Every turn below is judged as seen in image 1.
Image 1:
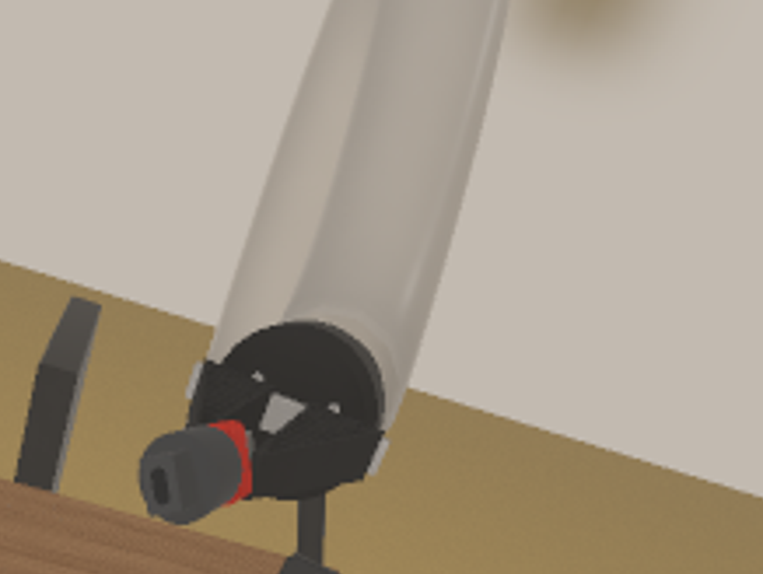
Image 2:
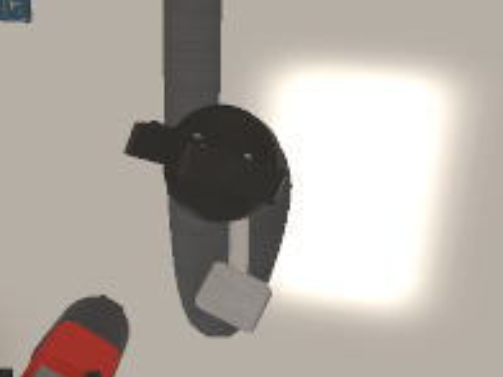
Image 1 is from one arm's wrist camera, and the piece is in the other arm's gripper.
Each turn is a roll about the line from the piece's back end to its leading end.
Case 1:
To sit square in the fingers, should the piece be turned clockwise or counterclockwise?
clockwise
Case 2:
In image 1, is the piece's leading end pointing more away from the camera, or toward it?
toward
